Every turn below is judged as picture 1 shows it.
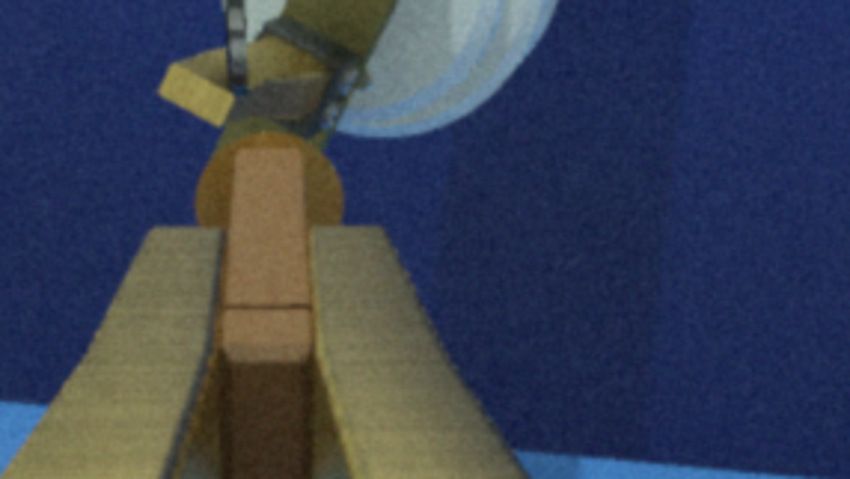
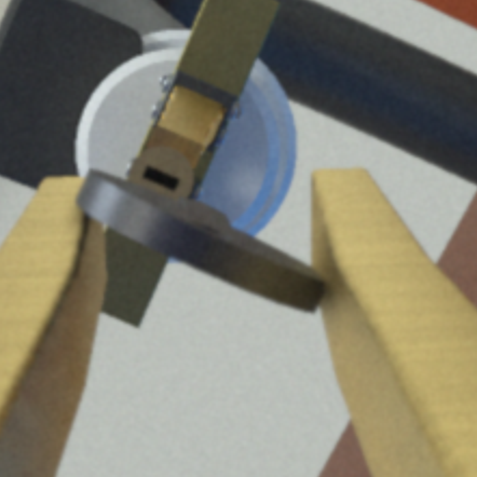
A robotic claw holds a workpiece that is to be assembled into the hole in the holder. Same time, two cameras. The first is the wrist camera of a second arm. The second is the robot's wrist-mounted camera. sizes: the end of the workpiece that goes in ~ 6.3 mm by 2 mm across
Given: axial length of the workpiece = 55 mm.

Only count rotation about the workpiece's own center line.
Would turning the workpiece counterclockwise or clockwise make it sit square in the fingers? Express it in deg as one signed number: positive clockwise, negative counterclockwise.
27

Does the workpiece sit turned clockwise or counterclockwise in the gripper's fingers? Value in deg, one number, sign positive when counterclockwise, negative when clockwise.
27
